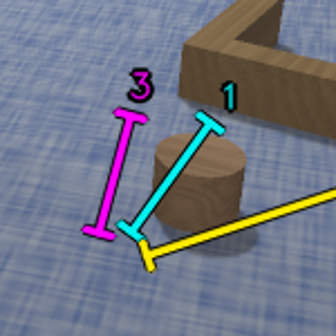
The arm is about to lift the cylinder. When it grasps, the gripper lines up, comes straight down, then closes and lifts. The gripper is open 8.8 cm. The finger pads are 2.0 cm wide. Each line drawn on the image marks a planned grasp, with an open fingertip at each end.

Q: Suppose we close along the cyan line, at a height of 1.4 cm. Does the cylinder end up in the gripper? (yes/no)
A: yes
